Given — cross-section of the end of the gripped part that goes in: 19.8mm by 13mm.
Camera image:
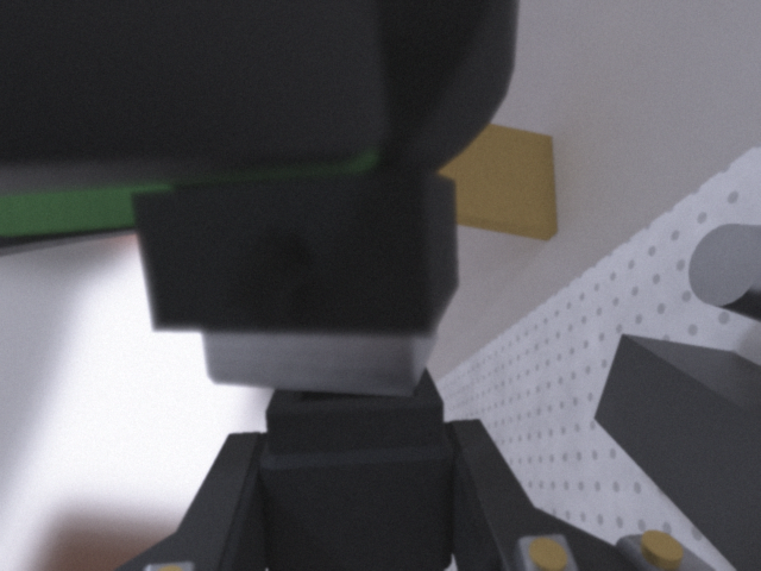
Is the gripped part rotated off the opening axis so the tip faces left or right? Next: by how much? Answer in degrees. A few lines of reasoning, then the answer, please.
Tip at (332, 365)
10 mm back along its center line: (323, 267)
If it were straight, that would be at (327, 267)
The difference has a component of 3.8 px left
At about 10.34 px/mm, that's 3.8 / 10.34 = 0.4 mm
Its rear end leans asin(0.4 / 10) = 2° that way, so its tip points right
Final answer: Right, 2°

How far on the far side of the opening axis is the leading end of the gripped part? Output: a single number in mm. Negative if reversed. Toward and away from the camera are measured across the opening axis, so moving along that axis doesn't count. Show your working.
Tip at (332, 365), opening at (354, 382)
Gap along the axis ≈ 17.4 mm
Pushed straight in, it lands at (339, 519)
Its miss has a component of 125.1 px toward the camera
Scale that way ≈ 3.22 px/mm
Offset = 125.1 / 3.22 = 38.9 mm
Final answer: -38.9

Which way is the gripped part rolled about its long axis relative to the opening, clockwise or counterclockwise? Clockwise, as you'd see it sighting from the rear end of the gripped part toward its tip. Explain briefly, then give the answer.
Across its tip, its midline runs from (250, 362) to (423, 368)
Matched to the opening, that would run from (237, 373) to (423, 357)
So it's rolled about 19° clockwise
Final answer: Clockwise

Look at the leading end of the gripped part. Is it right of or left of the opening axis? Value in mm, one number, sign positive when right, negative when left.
-2.9

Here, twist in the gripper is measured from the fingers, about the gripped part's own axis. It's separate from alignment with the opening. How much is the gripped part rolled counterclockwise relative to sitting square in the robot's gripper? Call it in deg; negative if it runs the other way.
-26

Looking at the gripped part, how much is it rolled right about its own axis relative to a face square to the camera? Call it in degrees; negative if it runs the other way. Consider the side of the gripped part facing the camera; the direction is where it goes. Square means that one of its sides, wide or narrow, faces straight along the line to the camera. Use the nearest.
-23
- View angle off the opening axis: 68°
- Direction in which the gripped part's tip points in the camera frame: [0.06, 0.98, 0.17]
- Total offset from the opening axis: 39.0 mm
